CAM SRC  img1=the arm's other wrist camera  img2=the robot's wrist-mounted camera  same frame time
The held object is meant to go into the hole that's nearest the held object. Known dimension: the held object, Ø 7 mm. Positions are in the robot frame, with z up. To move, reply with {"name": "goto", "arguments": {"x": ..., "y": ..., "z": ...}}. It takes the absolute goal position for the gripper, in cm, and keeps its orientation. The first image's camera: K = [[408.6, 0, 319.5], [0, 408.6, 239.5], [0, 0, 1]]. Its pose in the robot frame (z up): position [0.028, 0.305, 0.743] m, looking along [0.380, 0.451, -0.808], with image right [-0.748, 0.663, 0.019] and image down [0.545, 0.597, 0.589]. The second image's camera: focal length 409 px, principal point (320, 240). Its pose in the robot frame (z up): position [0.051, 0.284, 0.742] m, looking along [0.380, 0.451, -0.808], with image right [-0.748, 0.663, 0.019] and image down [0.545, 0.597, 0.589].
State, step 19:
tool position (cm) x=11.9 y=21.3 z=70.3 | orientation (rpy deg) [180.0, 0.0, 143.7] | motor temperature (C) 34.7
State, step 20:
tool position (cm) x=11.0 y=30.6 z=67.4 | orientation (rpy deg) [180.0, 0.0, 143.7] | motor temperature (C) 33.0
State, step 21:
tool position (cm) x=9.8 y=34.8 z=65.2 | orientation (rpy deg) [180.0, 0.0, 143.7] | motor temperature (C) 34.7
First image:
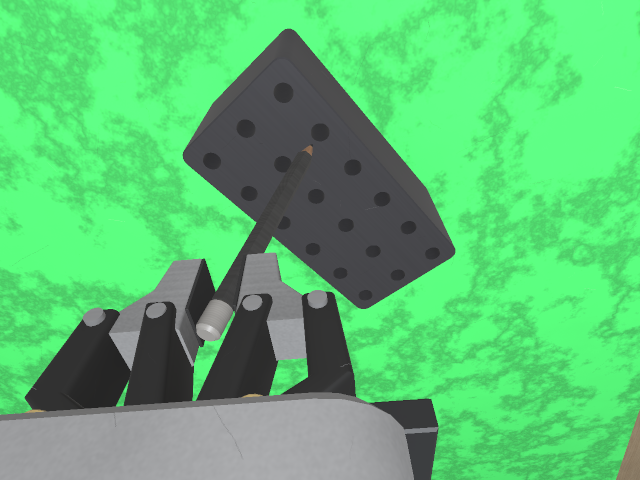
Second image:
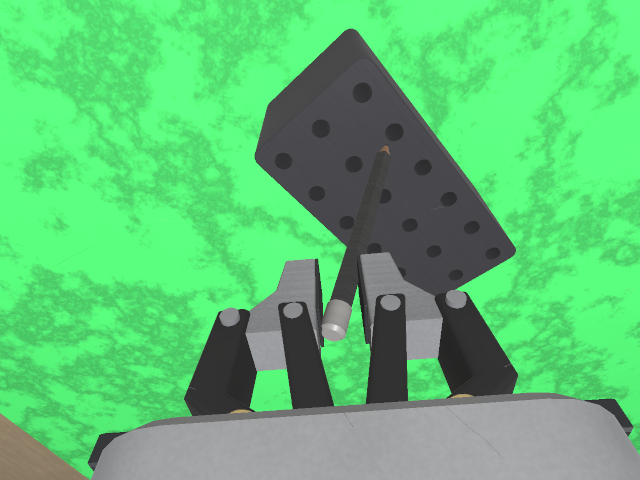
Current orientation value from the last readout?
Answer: [180.0, 0.0, 143.7]
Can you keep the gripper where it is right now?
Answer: {"name": "goto", "arguments": {"x": 9.8, "y": 34.8, "z": 65.2}}
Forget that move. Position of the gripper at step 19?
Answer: x=11.9 y=21.3 z=70.3
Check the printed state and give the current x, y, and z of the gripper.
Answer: x=9.8 y=34.8 z=65.2
